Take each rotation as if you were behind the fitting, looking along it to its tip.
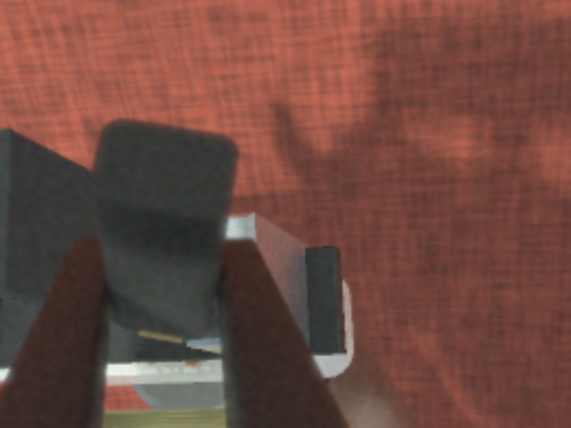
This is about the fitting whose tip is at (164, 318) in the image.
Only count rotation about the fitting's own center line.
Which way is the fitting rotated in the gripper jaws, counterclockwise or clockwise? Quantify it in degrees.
Clockwise, 11°
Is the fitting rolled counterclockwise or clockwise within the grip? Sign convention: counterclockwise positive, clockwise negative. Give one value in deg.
-11
